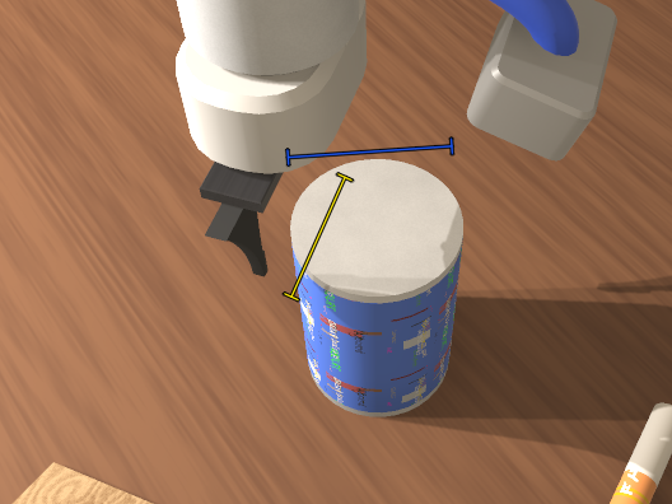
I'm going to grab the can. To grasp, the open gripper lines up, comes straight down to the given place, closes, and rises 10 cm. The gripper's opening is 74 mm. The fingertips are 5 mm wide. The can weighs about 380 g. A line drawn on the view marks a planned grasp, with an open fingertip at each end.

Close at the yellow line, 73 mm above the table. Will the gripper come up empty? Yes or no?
Yes
